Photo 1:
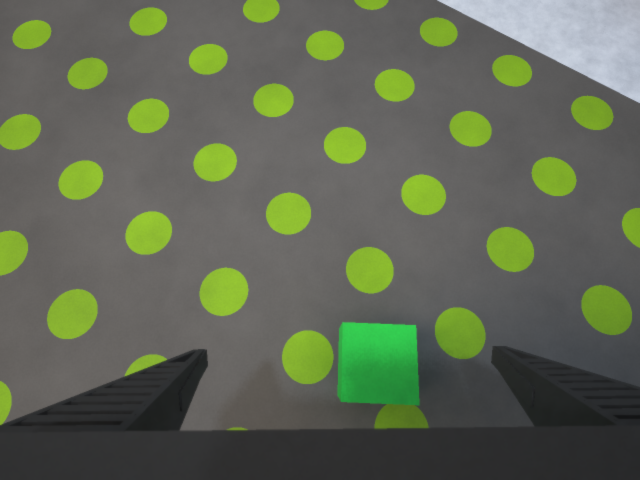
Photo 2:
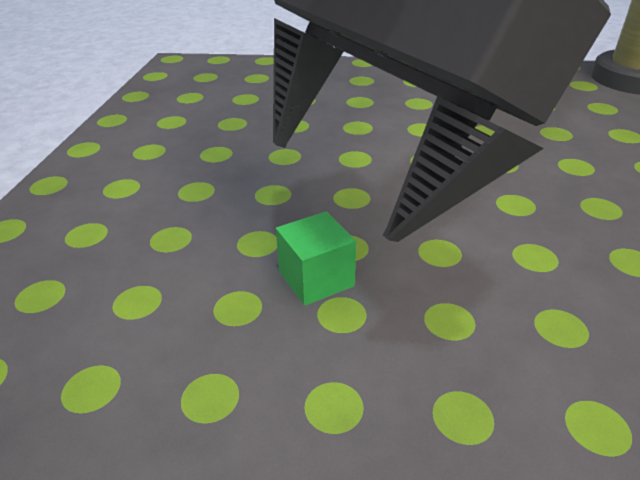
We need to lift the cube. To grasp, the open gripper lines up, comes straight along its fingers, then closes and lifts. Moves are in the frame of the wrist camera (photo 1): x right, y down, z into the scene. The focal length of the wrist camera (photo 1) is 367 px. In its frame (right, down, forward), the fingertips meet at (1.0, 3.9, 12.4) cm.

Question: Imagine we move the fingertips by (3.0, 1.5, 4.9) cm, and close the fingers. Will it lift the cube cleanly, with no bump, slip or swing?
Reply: Yes

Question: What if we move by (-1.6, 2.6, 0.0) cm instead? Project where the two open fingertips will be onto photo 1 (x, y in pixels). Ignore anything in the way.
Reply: (159, 434) and (443, 431)

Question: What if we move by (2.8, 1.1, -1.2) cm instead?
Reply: (288, 405) and (603, 401)

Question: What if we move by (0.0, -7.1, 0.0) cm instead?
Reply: (207, 147) and (491, 144)
